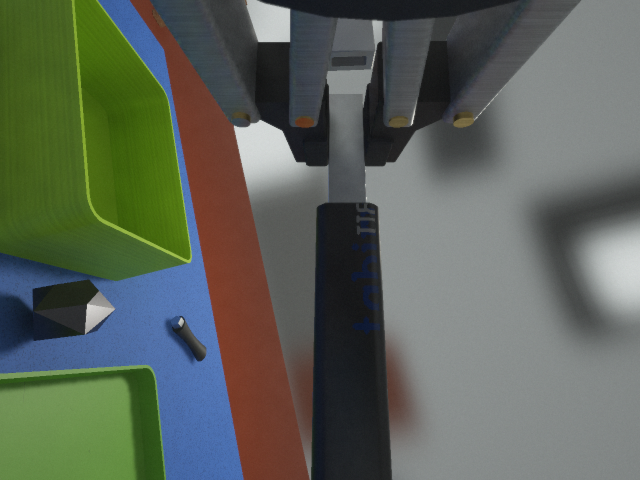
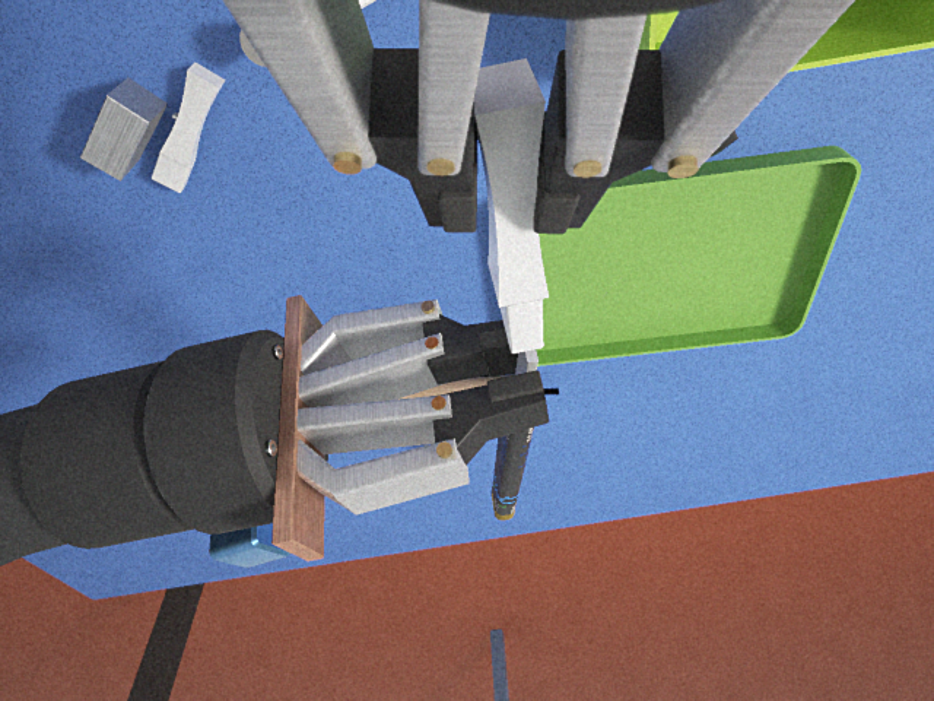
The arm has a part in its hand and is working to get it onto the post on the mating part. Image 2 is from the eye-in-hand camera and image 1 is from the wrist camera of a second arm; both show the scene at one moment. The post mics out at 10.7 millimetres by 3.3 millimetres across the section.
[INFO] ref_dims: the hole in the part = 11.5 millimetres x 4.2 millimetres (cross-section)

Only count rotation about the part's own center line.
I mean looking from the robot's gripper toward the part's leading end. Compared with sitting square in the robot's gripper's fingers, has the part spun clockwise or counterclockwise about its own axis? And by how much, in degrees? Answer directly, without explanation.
Counterclockwise, 10 degrees
